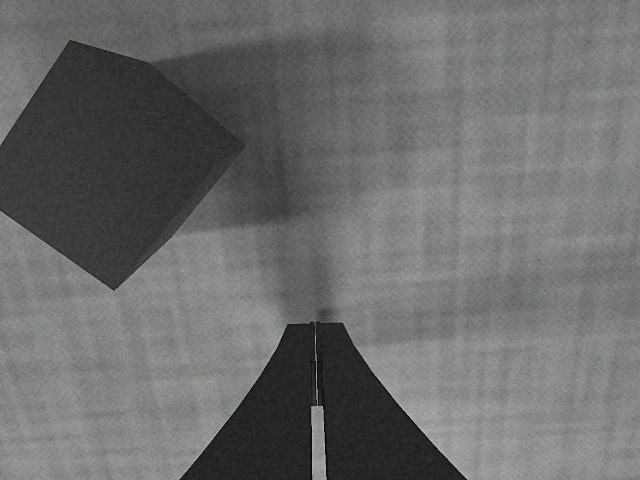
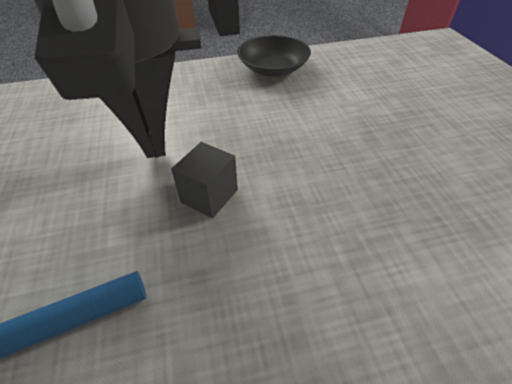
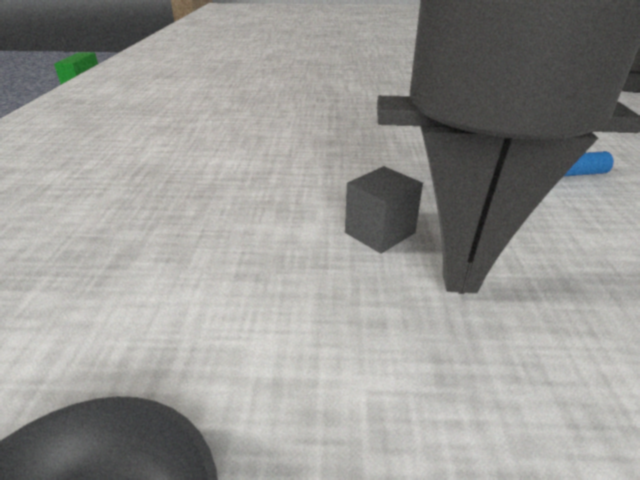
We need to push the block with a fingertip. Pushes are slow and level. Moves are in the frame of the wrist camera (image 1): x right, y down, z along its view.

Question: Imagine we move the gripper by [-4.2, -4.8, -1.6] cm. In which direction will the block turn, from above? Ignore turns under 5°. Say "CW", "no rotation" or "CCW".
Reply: CW

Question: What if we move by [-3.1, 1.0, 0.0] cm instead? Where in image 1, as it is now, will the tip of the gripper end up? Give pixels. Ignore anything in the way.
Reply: [205, 376]
